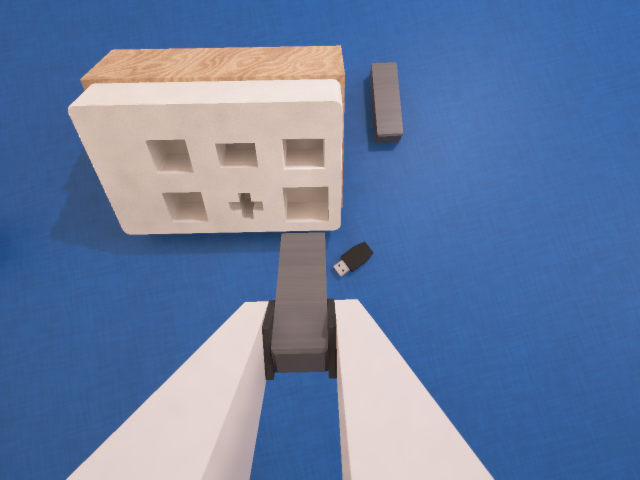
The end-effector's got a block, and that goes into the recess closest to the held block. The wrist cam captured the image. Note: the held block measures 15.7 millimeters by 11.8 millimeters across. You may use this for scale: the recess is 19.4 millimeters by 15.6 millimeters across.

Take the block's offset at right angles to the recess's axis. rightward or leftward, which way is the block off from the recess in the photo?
rightward
